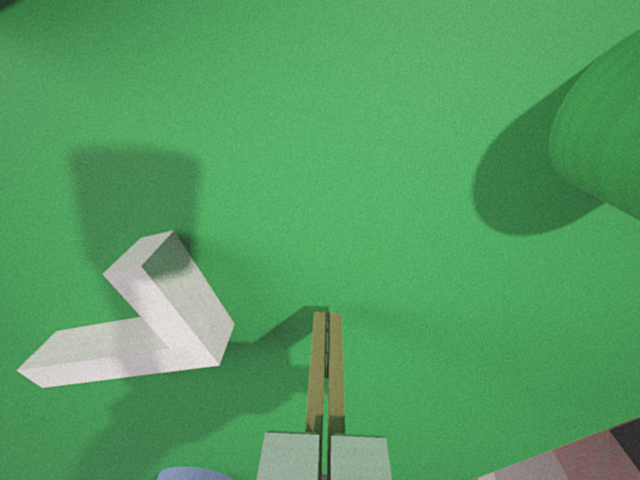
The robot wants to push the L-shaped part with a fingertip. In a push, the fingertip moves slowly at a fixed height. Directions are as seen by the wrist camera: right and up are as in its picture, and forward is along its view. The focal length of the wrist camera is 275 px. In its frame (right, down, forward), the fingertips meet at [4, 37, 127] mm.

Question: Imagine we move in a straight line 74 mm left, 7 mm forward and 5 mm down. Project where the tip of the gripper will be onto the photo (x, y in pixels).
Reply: [174, 325]

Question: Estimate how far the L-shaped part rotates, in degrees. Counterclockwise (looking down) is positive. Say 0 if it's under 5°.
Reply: 0
